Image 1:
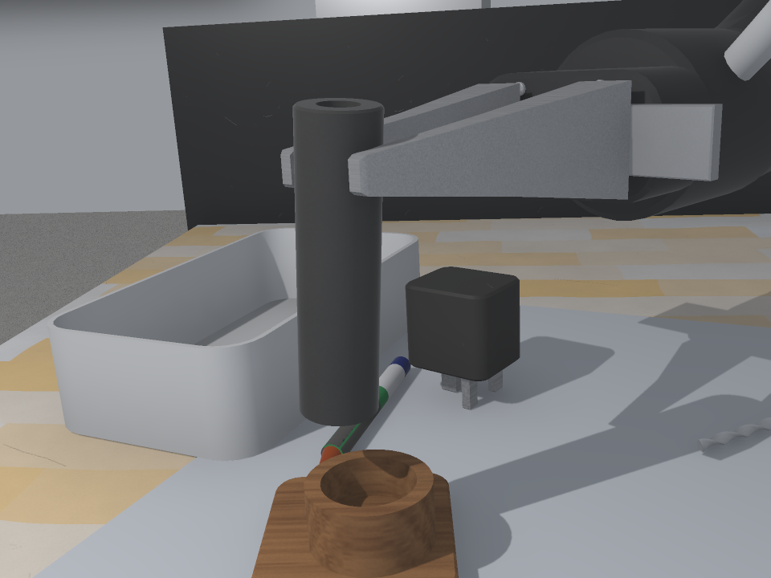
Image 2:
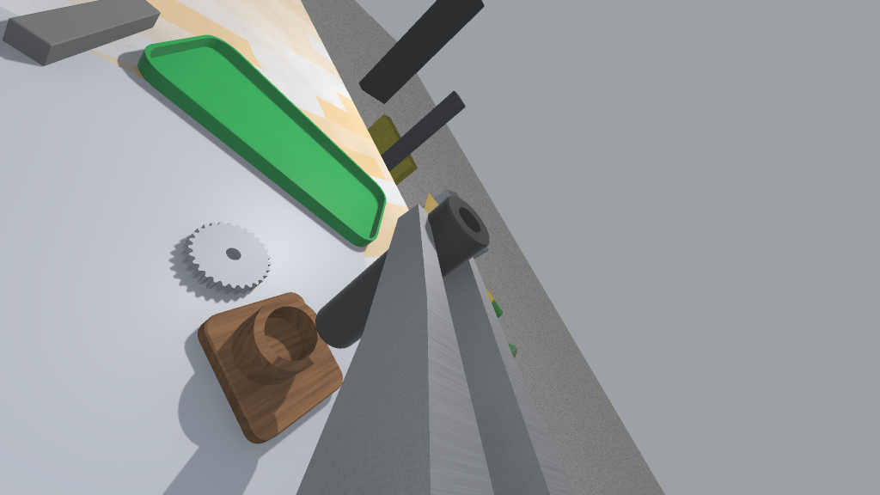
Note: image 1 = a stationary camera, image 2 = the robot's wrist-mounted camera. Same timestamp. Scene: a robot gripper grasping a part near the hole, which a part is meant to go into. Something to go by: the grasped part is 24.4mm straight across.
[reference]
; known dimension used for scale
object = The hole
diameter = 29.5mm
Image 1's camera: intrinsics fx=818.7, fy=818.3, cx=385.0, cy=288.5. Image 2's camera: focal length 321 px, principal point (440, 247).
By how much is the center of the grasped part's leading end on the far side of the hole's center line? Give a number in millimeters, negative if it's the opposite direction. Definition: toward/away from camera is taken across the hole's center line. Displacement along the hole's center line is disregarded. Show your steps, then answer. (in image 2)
Image 2: tip at (337, 325), hole at (292, 332)
Image 1: tip at (339, 405), hole at (368, 480)
Let g be the gap along the axis, d the offset away from image 2's camera, and s the offset downward in image 2
s ≈ 9.9 mm
In image 2 it looks 18.4 mm out along the axis: 0.63 g + 0.78 d - 0.03 s = 18.4
In image 1 it looks 22.9 mm out along the axis: 0.87 g - 0.02 d + 0.5 s = 22.9
Solving: g = 20.8 mm, d = 7.2 mm
Final answer: 7.2
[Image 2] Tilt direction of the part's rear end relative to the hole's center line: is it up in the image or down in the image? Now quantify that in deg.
5° up
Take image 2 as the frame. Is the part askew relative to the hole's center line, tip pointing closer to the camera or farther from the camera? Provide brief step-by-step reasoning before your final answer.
Tip at (337, 325)
50 mm back along its center line: (400, 275)
If it were straight, that would be at (408, 280)
The difference has a component of 3.7 px closer to the camera
At about 1.18 px/mm, that's 3.7 / 1.18 = 3.1 mm
Its rear end leans asin(3.1 / 50) = 4° that way, so its tip points farther from the camera
Final answer: Farther
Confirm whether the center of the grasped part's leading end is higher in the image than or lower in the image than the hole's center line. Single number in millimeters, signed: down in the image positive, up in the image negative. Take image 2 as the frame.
9.9
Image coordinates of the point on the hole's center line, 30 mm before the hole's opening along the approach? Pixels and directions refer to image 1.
(362, 389)
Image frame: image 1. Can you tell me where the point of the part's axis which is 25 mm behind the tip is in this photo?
(338, 331)
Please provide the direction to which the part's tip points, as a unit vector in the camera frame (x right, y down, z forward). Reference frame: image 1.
[-0.02, 0.93, 0.36]
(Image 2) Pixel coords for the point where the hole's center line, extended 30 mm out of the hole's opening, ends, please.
(329, 307)
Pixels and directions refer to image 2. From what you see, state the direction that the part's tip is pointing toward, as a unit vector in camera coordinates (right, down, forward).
[-0.70, 0.55, 0.45]
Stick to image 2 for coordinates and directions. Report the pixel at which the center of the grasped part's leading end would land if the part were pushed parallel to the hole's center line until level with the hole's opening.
(312, 341)
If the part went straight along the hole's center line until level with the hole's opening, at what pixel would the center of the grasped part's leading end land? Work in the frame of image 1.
(343, 466)
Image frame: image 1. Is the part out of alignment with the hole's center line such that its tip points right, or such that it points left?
Left
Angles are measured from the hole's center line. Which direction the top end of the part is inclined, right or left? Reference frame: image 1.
It is inclined to the right.
